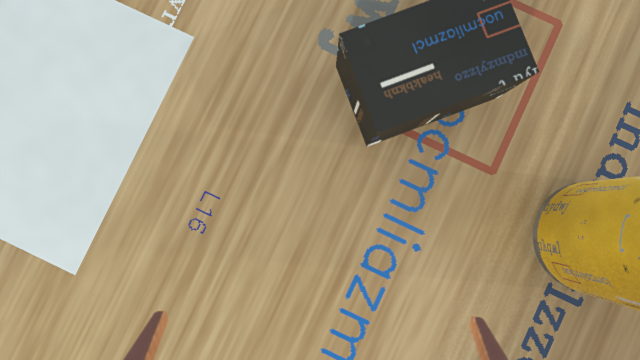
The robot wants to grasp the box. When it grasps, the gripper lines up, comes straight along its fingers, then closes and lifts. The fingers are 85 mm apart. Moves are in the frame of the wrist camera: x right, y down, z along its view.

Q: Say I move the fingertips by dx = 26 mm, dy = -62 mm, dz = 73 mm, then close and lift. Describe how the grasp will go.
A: It slips out as the fingers close.
